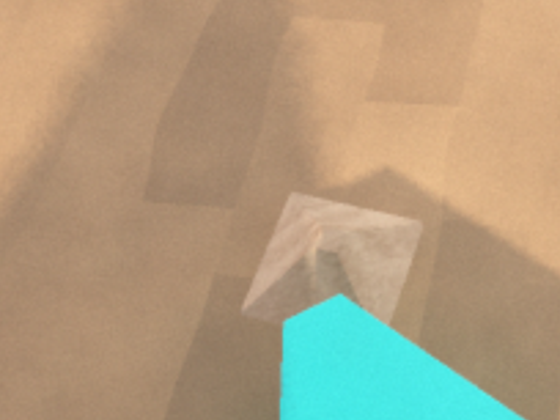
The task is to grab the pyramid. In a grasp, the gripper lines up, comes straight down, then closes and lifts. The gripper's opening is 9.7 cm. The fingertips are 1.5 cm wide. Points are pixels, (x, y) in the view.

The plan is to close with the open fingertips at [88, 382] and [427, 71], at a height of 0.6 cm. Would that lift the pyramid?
No.
